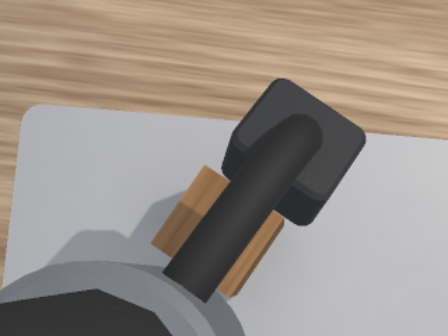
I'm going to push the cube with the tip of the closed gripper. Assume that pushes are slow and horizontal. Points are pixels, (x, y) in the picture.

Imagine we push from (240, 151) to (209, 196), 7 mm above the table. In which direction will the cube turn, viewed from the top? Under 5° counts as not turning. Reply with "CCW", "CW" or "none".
CCW
